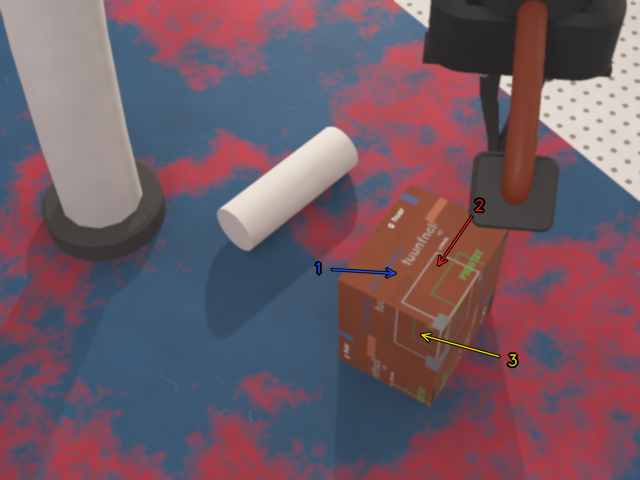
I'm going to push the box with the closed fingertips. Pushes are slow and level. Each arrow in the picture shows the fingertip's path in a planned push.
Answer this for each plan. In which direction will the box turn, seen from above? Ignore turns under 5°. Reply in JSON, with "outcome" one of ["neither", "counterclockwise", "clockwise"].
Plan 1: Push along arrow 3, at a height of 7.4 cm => {"outcome": "clockwise"}
